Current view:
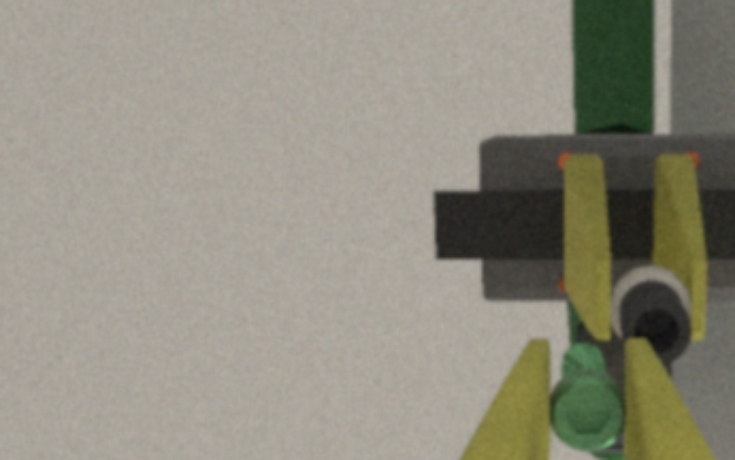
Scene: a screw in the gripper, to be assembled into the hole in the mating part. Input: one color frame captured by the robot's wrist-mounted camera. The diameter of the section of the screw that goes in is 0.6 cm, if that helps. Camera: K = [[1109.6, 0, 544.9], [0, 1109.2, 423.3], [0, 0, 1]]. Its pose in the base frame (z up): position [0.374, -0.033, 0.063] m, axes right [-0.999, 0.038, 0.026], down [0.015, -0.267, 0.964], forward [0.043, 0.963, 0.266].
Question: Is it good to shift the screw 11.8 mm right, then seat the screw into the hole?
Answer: Yes. It's already straight, so go ahead.
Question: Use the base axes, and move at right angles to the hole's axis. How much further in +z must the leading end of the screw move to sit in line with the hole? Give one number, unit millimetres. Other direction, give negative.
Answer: 0.4
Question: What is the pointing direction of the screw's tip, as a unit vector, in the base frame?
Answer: [0.03, 1.00, -0.03]
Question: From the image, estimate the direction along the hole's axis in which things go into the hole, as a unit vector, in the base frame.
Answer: [0.00, 1.00, -0.02]
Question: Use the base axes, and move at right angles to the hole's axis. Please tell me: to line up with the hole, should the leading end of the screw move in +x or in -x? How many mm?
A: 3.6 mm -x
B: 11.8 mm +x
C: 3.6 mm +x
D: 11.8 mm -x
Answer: D
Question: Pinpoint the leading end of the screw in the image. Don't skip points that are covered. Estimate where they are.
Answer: (582, 362)
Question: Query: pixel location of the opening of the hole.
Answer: (656, 331)
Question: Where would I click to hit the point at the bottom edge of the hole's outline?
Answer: (655, 353)
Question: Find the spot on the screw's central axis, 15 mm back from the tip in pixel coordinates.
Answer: (585, 390)
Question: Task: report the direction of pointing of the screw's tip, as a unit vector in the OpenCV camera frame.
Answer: [0.00, -0.30, 0.95]
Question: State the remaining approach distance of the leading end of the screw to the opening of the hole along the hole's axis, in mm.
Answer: Hard to tell when looking along the axis: about 5 to 24 mm. A look from the side would settle it.
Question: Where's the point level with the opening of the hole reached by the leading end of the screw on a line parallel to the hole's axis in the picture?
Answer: (582, 330)
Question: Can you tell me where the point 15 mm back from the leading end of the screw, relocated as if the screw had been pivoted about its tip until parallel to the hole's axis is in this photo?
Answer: (581, 389)
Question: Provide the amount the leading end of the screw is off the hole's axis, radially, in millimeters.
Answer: 11.8
